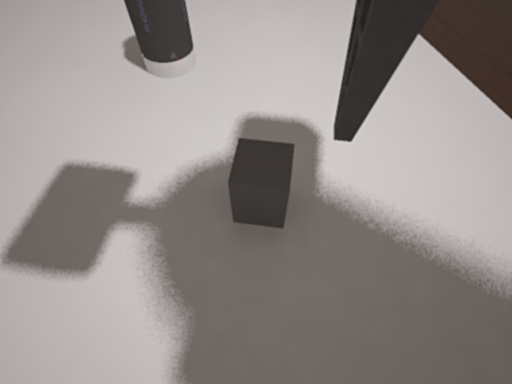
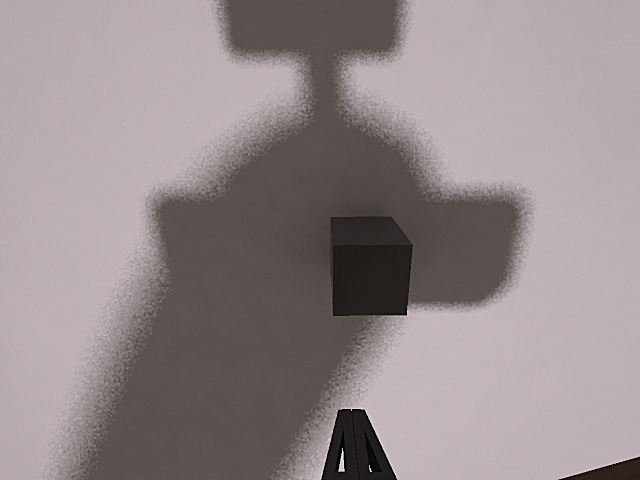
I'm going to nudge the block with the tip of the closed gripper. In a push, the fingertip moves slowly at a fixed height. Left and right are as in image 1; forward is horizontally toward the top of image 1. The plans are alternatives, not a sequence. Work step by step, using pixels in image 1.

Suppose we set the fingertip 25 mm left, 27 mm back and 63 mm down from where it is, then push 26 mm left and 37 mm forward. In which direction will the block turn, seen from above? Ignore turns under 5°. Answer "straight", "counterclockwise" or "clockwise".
Center of mass: (262, 185)
Path: (273, 256) to (227, 198)
Looking along the push, its line passes 20 mm left of the center of mass.
Pushing on the left turns it clockwise.
Answer: clockwise

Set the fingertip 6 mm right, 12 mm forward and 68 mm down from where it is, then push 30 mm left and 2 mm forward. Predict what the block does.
Center of mass: (262, 185)
Path: (322, 198) to (273, 195)
The line of the push goes through the center of mass.
That leaves almost no lever to turn it.
Answer: It slides along with almost no turn.

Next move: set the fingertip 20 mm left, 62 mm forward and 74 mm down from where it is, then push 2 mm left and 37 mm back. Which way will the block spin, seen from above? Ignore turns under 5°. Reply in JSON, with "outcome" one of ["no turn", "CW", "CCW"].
Center of mass: (262, 185)
Path: (276, 145) to (275, 187)
Looking along the push, its line passes 8 mm left of the center of mass.
Pushing on the left turns it clockwise.
Answer: {"outcome": "CW"}

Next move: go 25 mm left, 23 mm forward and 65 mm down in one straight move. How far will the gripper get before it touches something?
Path of the gripper's tip: (342, 133) to (270, 181)
Height above the table: 79 mm to 14 mm
After 42 mm, a finger hits the block at (286, 171).
Answer: About 42 mm

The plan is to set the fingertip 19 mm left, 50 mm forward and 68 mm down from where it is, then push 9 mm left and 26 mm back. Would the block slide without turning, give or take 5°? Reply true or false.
Center of mass: (262, 185)
Path: (278, 152) to (267, 182)
The line of the push goes through the center of mass.
That leaves almost no lever to turn it.
Answer: true

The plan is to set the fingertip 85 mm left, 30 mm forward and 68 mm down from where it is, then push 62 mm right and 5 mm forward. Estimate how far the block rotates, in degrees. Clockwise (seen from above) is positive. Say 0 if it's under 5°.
Center of mass: (262, 185)
Path: (178, 175) to (274, 170)
Looking along the push, its line passes 19 mm left of the center of mass.
Pushing on the left turns it clockwise.
Answer: 46
